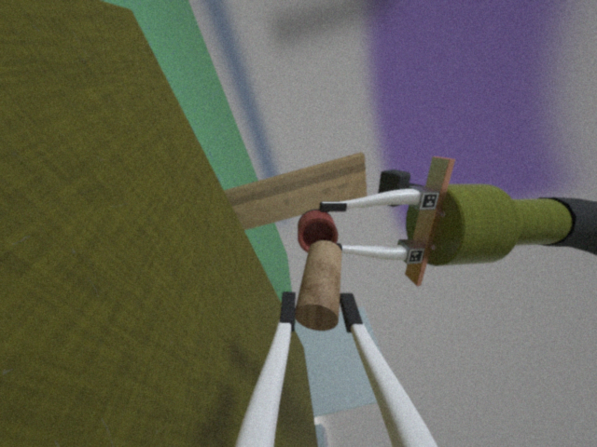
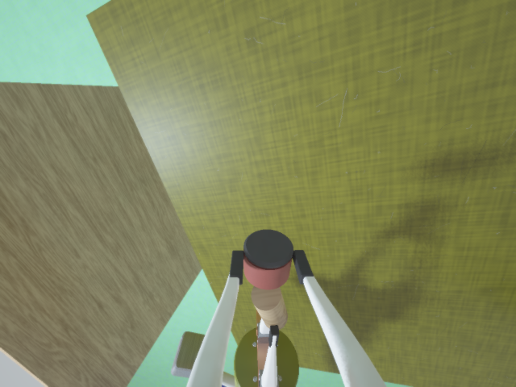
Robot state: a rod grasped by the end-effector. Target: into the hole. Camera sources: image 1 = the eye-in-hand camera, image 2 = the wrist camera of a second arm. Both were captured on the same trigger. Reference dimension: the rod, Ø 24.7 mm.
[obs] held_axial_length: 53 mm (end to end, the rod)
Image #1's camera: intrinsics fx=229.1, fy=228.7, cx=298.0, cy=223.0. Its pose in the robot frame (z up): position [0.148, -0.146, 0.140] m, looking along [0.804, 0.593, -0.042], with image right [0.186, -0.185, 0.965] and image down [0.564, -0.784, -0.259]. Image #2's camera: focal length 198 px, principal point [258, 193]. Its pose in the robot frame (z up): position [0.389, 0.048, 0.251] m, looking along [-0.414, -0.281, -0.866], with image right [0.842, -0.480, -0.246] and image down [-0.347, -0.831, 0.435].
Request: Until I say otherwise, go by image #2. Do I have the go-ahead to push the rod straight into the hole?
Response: Not yet. Swing the rod's tail end 12 deg to the left and 12 deg toward the viewer, pivoting on its tip. Shift the rod 1.1 mm to the left and 3.0 mm away from the viewer. Then guide it straight in.
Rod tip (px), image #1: [324, 253]
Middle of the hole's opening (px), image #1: [317, 237]
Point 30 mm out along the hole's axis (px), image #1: [321, 254]
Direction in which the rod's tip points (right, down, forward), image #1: [0.18, -0.57, 0.80]
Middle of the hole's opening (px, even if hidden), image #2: [266, 268]
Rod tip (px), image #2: [266, 293]
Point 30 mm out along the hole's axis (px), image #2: [264, 292]
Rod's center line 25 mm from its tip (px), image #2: [270, 305]
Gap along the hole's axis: 26.7 mm
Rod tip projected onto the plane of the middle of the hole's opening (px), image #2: [267, 272]
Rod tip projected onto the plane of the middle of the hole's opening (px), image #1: [321, 237]

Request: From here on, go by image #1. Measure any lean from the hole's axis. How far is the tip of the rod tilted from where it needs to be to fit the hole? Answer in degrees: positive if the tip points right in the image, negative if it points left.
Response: +13°

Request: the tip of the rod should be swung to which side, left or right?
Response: left
